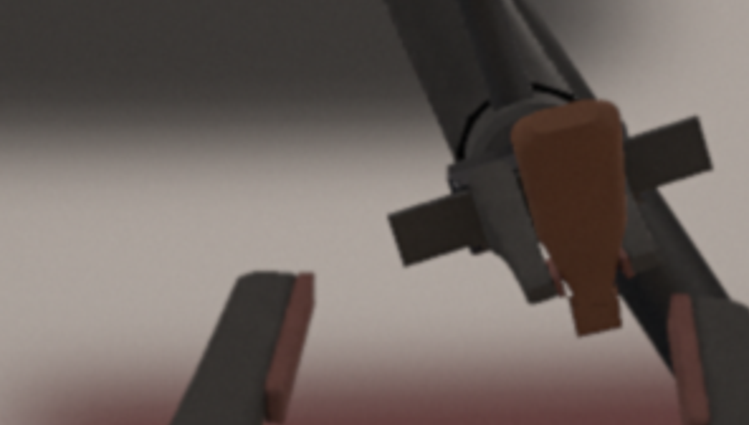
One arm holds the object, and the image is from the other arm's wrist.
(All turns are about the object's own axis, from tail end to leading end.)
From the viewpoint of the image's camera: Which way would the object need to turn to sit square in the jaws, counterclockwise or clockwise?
counterclockwise
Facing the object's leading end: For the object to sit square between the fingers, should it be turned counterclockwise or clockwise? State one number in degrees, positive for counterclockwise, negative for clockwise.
5
